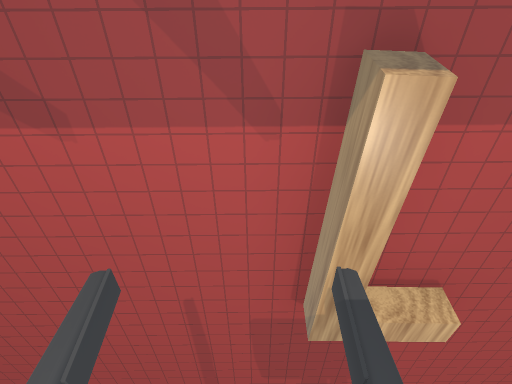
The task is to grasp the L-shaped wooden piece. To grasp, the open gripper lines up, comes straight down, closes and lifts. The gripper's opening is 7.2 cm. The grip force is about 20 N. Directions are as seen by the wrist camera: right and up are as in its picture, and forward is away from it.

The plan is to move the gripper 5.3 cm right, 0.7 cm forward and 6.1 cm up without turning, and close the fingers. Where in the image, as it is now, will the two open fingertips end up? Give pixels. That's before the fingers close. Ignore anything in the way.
(274, 101) and (479, 99)

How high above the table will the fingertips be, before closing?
1.0 cm

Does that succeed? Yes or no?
Yes
